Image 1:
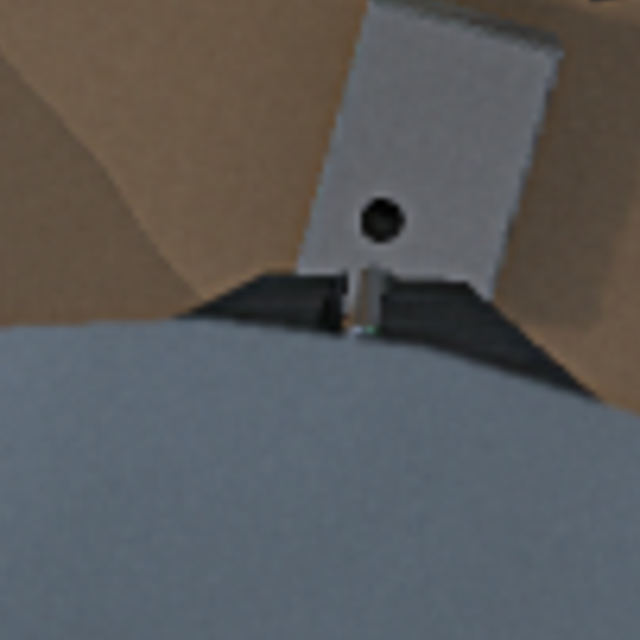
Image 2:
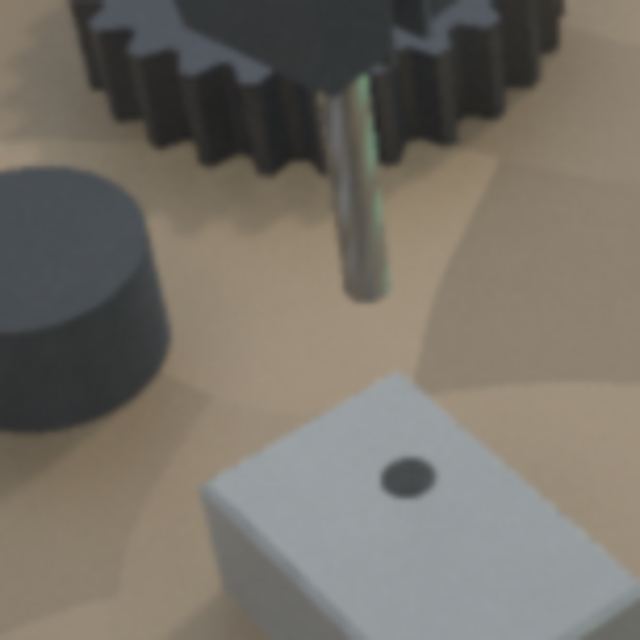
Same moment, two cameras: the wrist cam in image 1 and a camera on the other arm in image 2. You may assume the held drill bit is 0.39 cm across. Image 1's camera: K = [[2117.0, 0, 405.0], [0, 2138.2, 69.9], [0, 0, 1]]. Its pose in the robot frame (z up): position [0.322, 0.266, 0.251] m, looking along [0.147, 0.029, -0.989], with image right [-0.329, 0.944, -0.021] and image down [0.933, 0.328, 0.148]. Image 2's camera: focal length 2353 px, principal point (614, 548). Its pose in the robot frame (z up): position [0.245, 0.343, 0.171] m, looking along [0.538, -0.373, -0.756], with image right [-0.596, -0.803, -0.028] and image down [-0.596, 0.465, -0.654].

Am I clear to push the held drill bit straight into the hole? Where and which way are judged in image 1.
Not yet. Shift the held drill bit 1.6 mm toward the top of the picture. Then guide it straight in.
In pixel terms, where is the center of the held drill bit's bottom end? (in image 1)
(374, 283)
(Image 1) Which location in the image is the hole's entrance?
(382, 221)
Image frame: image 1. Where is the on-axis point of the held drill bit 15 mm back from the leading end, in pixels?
(369, 319)
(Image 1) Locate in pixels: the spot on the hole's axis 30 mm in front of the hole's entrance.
(372, 287)
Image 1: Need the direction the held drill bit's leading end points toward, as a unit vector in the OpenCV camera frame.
[0.02, -0.13, 0.99]
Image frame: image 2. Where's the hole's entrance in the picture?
(408, 477)
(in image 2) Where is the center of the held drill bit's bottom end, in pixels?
(367, 291)
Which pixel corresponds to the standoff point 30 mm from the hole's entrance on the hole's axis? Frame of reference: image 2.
(373, 227)
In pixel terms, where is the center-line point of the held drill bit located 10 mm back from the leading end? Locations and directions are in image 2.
(356, 200)
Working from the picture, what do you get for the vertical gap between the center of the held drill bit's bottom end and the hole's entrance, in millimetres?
22.1
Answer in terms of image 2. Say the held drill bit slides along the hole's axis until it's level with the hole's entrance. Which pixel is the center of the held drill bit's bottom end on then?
(394, 470)
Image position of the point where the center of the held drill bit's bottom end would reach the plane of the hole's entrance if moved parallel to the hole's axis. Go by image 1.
(381, 235)
